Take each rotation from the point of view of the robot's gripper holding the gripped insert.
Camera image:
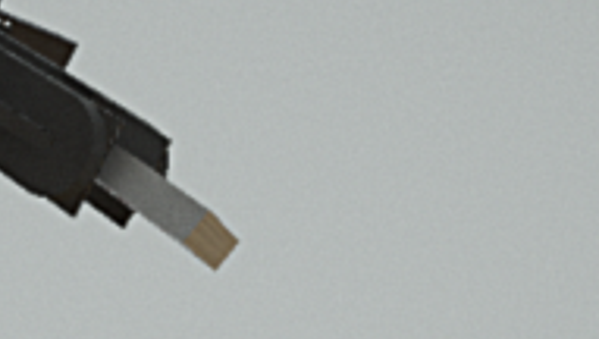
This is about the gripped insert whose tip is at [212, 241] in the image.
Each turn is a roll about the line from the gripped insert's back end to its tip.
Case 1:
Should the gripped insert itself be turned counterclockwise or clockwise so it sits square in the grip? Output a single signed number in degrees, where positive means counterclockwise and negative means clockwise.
-16
